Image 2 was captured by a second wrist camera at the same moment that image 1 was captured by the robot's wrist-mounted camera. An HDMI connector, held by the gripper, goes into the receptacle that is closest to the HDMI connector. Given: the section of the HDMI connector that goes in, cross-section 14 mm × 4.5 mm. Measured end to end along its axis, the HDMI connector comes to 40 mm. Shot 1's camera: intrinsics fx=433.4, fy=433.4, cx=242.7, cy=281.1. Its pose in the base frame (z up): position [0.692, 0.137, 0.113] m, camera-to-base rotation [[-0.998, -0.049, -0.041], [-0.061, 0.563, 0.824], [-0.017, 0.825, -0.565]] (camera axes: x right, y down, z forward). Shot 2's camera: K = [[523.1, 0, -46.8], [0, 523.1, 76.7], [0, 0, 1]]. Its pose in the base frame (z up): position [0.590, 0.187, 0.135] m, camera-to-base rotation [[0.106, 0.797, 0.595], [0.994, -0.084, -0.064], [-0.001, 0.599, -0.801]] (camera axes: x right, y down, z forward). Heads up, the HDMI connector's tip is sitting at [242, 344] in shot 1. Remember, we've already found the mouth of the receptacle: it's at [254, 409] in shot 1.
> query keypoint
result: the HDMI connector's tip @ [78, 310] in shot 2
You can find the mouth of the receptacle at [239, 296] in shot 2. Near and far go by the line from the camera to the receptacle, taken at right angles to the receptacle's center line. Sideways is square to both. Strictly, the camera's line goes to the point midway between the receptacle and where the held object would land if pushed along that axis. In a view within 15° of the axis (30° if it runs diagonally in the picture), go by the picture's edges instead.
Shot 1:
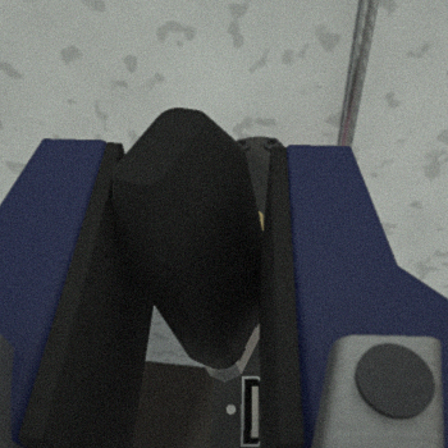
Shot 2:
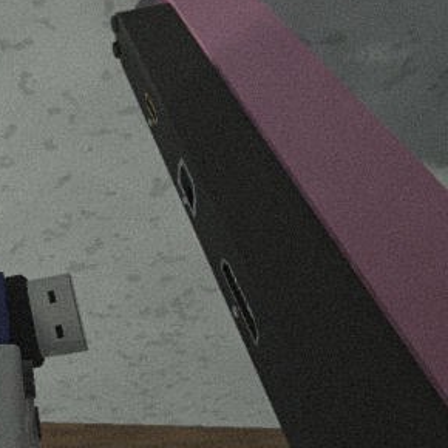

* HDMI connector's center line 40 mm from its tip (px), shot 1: [162, 146]
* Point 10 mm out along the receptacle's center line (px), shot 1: [252, 393]
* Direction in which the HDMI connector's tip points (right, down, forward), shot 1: [0.18, 0.56, 0.81]
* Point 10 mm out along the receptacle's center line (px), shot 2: [182, 303]
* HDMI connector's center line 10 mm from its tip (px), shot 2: [28, 319]
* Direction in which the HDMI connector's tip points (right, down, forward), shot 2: [0.94, -0.27, -0.21]
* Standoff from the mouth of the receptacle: 29.0 mm
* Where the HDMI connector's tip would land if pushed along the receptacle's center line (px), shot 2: [235, 291]
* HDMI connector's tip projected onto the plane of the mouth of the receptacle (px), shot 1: [250, 403]

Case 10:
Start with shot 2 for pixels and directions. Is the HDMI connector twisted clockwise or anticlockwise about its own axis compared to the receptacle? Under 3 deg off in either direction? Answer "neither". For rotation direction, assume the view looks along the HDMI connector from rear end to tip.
Clockwise

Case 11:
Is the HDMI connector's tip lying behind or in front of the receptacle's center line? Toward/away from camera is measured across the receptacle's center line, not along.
Behind

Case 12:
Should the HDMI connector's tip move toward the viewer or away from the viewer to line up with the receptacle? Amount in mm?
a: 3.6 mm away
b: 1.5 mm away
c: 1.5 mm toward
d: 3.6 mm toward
c

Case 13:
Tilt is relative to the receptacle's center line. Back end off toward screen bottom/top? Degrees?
Toward screen bottom, 3°

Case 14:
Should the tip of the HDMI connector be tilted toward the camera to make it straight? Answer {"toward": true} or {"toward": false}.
{"toward": false}

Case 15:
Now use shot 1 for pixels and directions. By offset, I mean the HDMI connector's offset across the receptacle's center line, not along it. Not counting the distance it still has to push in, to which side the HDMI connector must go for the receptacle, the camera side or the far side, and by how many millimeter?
To the camera side, 1.6 mm.
